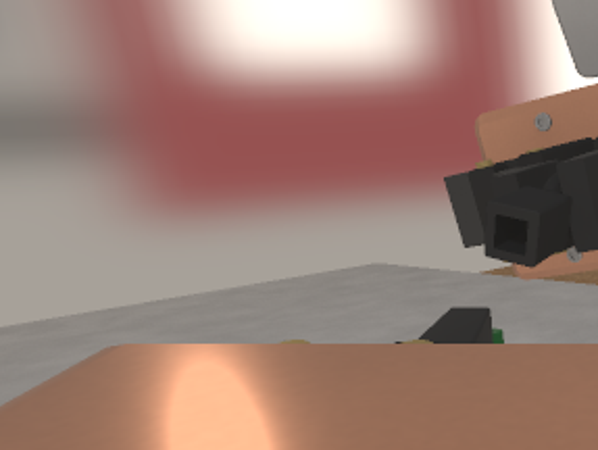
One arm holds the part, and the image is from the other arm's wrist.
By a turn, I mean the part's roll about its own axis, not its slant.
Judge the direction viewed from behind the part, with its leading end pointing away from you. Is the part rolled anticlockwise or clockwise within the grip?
anticlockwise
